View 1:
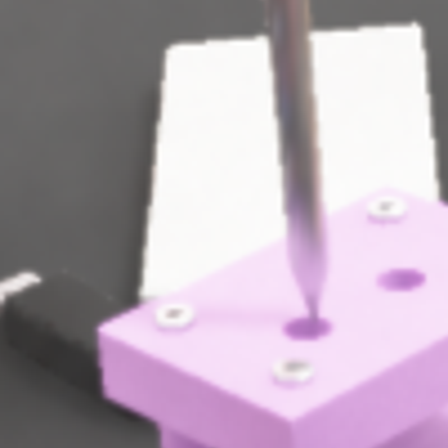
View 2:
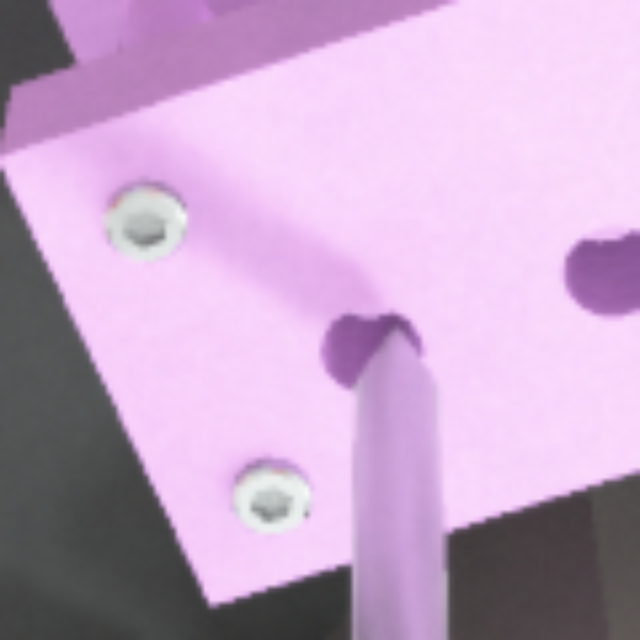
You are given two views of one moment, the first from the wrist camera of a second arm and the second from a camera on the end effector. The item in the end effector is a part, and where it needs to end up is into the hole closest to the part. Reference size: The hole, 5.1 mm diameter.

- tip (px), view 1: (314, 319)
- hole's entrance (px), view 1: (308, 328)
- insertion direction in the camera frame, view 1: [0.14, 0.81, 0.57]
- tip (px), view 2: (396, 333)
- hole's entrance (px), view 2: (371, 351)
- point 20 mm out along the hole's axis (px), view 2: (377, 585)
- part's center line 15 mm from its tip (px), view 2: (398, 493)
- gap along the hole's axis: 0.2 mm
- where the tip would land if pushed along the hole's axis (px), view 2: (395, 331)
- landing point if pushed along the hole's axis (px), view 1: (314, 320)
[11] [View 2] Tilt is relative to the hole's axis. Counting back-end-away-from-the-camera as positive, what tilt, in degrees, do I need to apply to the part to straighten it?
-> 2 degrees
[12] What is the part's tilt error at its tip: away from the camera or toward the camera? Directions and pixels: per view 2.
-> The tip is off by 2° away from the camera.
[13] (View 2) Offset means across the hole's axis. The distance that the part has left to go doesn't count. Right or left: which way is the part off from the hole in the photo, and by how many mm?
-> Right, 1.2 mm
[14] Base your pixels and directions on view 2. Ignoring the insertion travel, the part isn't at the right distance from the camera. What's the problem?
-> It's too close to the camera.
